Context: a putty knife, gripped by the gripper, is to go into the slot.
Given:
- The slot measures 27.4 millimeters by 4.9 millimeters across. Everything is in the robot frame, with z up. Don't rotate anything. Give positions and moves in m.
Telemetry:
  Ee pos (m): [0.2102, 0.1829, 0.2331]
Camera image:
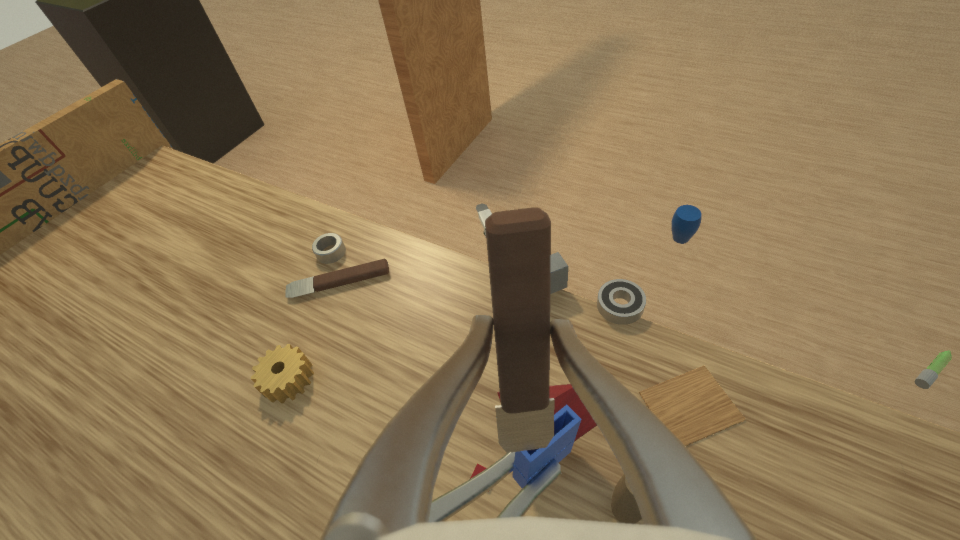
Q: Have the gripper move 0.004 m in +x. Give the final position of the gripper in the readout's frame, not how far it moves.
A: [0.2142, 0.1829, 0.2331]
